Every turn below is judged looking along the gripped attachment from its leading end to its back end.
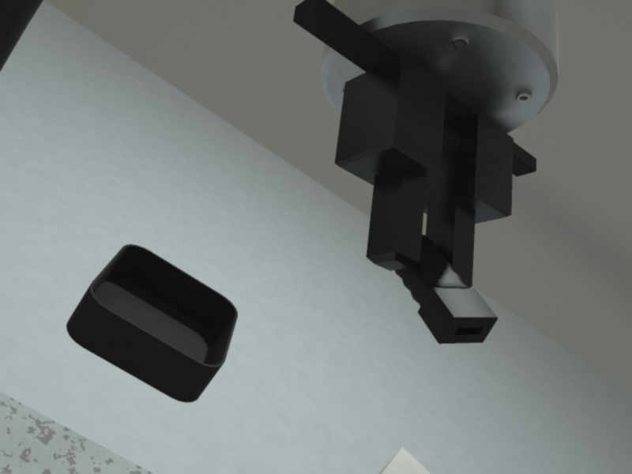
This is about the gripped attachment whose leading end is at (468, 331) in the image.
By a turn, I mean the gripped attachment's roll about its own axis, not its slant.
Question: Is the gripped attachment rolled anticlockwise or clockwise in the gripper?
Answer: Anticlockwise

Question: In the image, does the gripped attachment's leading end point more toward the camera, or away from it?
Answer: Toward
